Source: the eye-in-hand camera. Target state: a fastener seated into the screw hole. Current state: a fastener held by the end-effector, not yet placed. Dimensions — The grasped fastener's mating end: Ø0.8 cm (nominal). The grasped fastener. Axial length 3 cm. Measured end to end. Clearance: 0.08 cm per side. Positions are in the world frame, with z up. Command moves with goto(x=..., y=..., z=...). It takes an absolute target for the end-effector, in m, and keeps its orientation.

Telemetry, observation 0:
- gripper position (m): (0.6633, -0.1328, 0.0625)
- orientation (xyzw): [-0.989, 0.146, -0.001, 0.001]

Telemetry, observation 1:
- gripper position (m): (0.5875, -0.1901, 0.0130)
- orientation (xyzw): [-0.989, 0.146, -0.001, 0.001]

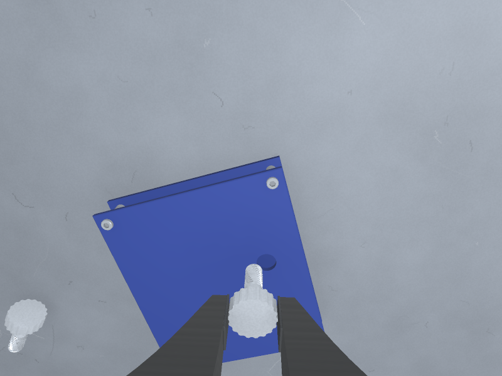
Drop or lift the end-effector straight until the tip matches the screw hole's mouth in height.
goto(x=0.5875, y=-0.1901, z=0.0065)
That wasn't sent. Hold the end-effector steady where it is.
goto(x=0.5875, y=-0.1901, z=0.0130)
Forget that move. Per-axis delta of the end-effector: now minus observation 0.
(-0.0758, -0.0573, -0.0495)
